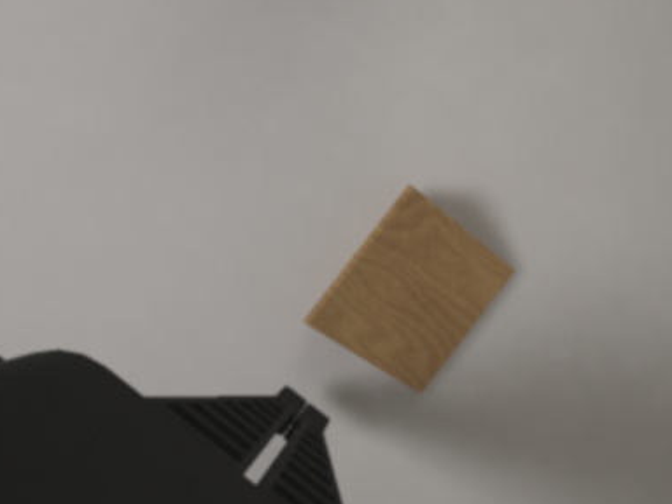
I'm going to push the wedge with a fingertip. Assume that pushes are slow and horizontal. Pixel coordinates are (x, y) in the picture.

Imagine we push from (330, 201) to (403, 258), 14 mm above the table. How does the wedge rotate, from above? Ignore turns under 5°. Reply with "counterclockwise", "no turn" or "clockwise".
clockwise

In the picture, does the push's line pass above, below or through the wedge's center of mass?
Above it

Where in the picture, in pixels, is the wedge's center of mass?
(401, 282)
